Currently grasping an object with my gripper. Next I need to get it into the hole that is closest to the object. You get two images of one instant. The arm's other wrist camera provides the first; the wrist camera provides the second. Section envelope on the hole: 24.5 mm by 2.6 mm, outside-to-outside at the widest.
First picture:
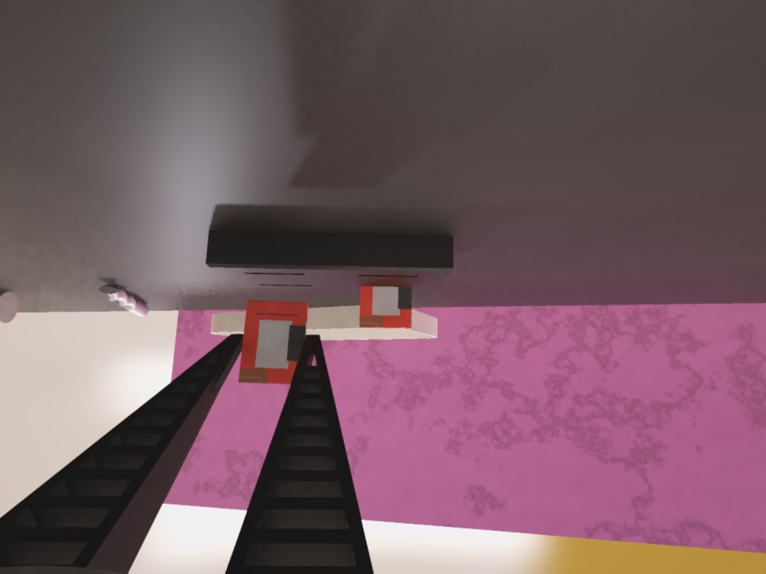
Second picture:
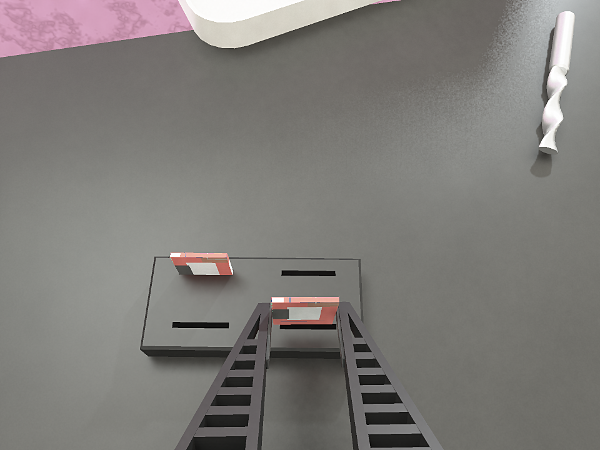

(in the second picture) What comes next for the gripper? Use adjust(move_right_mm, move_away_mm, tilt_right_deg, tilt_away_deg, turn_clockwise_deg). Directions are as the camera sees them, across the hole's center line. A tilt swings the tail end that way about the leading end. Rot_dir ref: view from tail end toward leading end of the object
adjust(2.3, 1.5, -1, 2, 1)
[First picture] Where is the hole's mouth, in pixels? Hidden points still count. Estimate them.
[274, 273]
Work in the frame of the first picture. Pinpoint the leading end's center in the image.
[278, 301]
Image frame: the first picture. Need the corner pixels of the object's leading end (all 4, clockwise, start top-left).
[247, 300], [307, 302], [308, 303], [249, 301]
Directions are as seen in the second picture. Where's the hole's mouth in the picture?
[308, 326]
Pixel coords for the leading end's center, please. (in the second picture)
[302, 322]
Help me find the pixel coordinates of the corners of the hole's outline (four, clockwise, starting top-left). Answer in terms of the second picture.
[279, 323], [336, 323], [336, 329], [279, 329]
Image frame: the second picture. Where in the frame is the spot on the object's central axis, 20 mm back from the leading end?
[304, 308]
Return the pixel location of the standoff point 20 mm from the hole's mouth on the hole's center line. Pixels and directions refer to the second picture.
[308, 312]
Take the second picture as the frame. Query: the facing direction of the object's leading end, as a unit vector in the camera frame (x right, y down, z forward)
[-0.02, 0.42, 0.91]
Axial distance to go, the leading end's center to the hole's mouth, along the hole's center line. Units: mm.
11.7 mm
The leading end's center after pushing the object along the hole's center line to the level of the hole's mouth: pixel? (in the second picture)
[302, 329]
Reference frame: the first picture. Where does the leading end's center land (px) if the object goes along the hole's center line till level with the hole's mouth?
[279, 273]
